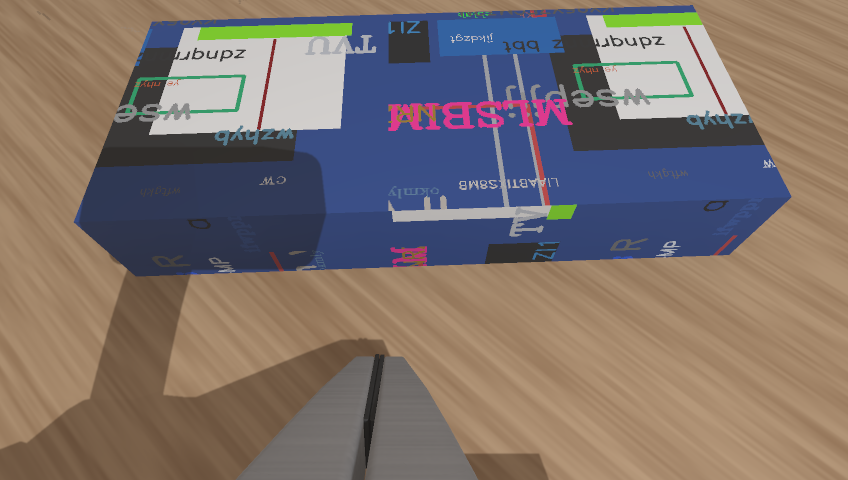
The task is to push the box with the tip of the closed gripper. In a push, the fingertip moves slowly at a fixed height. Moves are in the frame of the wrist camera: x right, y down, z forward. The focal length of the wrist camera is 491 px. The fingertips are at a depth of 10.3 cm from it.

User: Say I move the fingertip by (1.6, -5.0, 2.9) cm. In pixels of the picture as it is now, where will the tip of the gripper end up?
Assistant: (448, 161)

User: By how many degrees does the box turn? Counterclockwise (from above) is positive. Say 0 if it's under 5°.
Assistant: 8
